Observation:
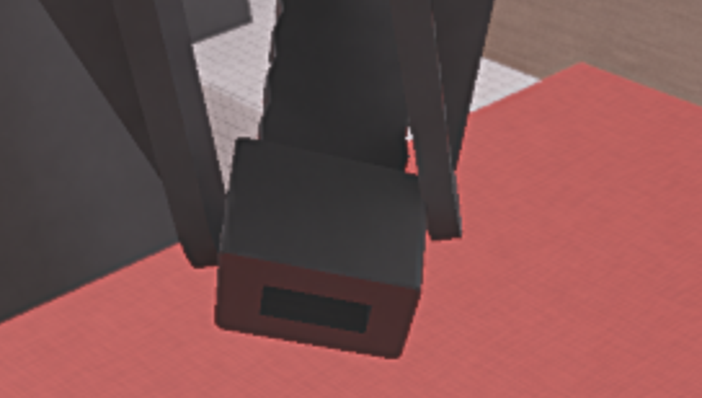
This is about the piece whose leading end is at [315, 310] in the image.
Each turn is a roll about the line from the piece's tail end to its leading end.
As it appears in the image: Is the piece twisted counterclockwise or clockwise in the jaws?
Clockwise

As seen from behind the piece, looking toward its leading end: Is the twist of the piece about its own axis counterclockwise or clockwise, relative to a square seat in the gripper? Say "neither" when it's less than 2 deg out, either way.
Counterclockwise

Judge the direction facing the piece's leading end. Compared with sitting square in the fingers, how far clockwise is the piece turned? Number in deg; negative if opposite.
19
